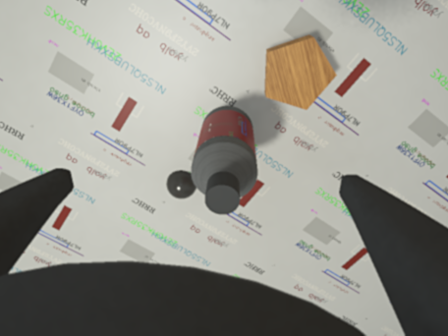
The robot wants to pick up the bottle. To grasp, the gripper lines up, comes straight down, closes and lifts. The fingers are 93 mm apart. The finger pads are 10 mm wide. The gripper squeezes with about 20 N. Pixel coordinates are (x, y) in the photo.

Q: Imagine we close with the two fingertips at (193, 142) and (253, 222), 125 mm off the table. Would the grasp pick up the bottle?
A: Yes
